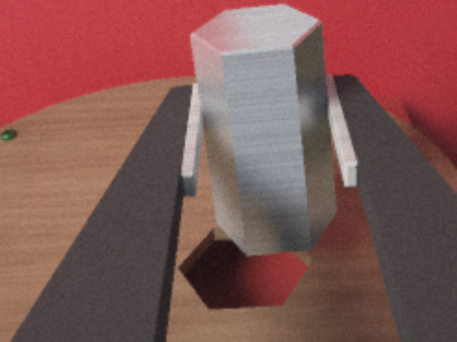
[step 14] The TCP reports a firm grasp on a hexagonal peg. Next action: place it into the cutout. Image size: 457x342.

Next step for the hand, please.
Shift the hexagonal peg 7.6 mm left. Then push it straight in.
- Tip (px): (276, 219)
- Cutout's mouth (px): (245, 263)
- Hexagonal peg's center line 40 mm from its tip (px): (258, 50)
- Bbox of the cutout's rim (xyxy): [181, 224, 309, 309]
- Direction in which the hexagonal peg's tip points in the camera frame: [0.11, 0.94, 0.31]
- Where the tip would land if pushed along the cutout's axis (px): (279, 262)
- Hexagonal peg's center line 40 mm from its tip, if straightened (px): (264, 48)
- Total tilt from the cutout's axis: 2 degrees
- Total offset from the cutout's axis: 7.7 mm
